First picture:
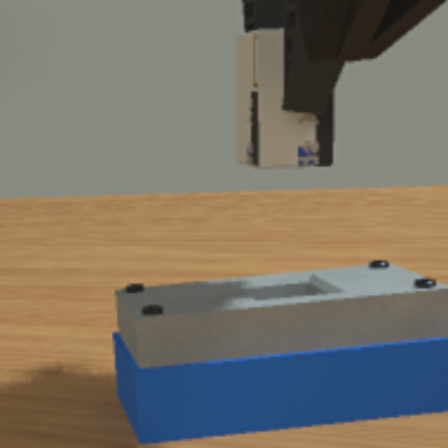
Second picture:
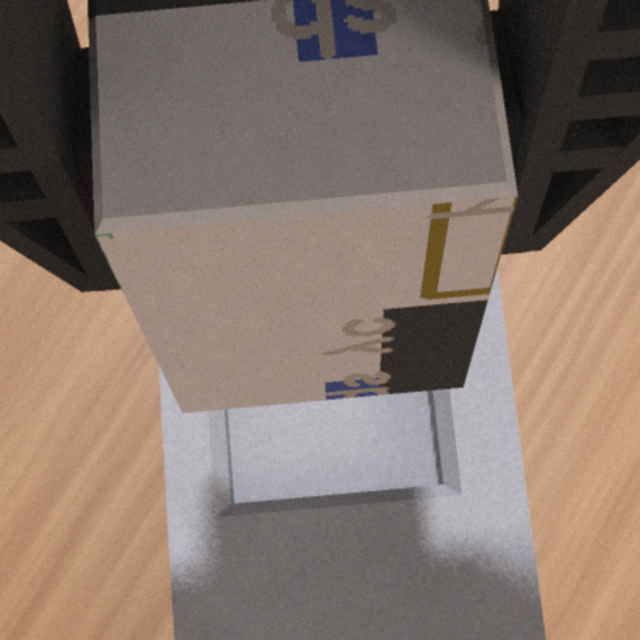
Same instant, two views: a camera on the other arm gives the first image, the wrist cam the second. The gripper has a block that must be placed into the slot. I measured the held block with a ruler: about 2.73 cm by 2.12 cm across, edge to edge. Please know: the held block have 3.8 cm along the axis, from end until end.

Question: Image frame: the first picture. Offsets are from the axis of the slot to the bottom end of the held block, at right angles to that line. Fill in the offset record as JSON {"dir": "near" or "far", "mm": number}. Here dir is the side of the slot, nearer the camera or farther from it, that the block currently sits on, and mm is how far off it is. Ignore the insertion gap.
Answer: {"dir": "far", "mm": 1.0}

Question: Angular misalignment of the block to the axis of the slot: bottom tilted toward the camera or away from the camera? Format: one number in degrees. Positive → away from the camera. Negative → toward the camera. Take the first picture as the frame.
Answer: -1

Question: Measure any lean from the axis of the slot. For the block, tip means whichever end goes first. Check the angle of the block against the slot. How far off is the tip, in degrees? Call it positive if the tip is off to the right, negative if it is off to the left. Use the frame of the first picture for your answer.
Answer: -3°

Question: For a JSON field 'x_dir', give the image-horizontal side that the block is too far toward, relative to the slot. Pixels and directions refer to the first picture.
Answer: right

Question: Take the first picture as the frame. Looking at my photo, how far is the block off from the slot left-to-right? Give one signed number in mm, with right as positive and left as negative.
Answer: +0.9 mm

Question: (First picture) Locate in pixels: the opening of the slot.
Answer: (285, 286)

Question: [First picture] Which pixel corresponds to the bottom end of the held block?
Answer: (282, 164)

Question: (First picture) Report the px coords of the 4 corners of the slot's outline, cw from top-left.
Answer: (238, 282), (307, 275), (337, 291), (261, 298)

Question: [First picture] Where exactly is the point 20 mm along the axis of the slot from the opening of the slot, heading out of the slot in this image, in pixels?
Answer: (282, 219)

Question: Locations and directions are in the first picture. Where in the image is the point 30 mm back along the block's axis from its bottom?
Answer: (282, 59)

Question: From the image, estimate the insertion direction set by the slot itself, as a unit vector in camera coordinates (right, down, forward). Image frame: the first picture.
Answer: [0.08, 0.98, 0.17]

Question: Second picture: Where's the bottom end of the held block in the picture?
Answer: (314, 302)

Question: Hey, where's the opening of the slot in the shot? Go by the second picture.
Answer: (329, 409)

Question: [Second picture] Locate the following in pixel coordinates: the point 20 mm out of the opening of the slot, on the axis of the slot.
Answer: (325, 362)

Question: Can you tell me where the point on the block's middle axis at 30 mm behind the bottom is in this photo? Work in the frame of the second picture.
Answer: (298, 133)

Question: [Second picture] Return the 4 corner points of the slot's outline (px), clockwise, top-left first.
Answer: (218, 340), (426, 321), (444, 481), (229, 500)

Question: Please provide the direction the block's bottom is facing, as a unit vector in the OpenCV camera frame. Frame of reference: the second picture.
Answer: [0.03, 0.26, 0.96]

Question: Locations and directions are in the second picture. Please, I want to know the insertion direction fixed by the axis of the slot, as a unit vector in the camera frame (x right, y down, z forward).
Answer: [0.02, 0.22, 0.98]

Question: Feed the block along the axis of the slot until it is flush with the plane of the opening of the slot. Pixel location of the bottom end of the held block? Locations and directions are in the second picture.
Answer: (323, 402)

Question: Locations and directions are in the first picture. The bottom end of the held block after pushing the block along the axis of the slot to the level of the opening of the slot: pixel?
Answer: (288, 286)
